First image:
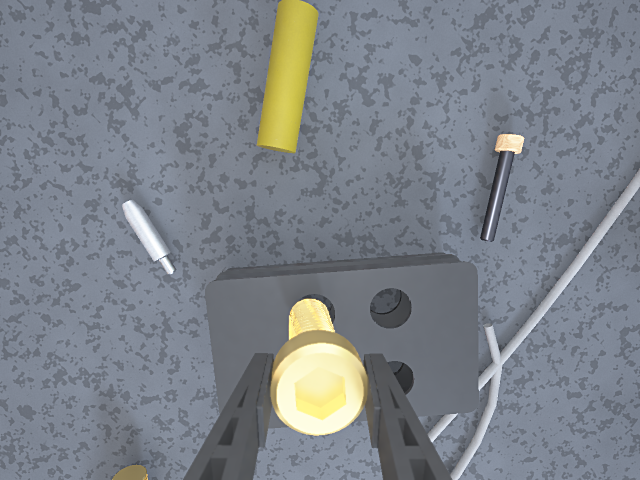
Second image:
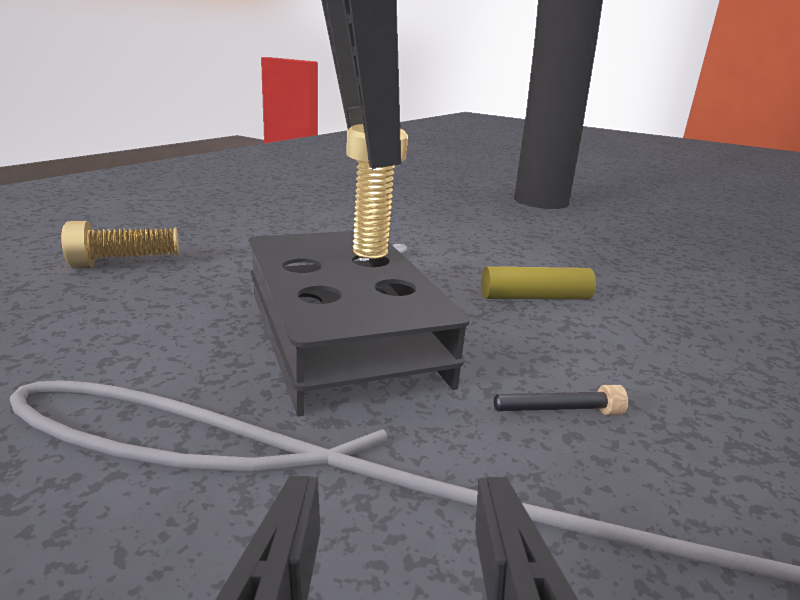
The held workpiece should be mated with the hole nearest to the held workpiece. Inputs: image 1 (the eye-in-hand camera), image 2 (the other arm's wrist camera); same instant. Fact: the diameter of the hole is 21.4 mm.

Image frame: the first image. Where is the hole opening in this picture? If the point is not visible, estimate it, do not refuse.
x=314, y=314
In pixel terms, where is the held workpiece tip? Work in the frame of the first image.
x=309, y=316
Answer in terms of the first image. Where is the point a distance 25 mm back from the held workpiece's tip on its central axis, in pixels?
x=312, y=337
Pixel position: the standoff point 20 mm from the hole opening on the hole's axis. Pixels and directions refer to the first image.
x=314, y=329
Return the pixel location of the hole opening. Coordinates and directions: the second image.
x=371, y=260
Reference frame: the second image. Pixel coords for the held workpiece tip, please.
x=370, y=252
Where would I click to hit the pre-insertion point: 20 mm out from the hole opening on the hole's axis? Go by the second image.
x=372, y=226
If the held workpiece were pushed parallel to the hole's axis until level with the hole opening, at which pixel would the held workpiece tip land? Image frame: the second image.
x=370, y=258
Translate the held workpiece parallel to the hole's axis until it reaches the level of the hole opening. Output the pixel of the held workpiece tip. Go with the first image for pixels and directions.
x=309, y=314
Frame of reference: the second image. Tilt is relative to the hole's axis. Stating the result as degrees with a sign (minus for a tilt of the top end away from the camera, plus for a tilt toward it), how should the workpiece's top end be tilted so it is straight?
-3.3°
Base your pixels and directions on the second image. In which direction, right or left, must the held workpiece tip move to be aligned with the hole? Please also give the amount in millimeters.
0.6 mm right
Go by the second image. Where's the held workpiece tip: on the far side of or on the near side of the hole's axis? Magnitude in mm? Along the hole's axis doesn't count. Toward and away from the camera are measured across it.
2.5 mm to the far side
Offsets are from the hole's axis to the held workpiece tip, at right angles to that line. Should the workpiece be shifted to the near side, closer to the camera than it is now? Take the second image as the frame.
Yes
